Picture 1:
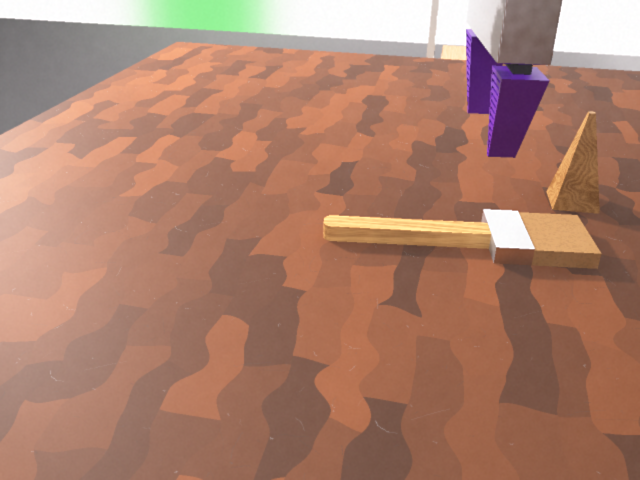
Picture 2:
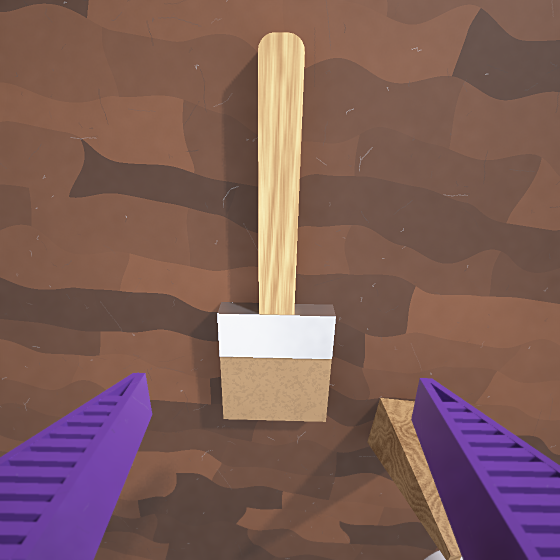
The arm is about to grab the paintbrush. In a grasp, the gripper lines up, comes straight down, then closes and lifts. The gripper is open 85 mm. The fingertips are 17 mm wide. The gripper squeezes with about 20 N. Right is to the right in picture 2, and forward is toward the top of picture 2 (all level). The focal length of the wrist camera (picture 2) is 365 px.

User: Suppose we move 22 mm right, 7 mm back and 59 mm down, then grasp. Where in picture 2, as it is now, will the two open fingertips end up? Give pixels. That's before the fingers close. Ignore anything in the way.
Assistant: [239, 320] and [419, 323]

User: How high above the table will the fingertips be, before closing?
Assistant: 24 mm

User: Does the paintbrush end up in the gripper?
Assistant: No.
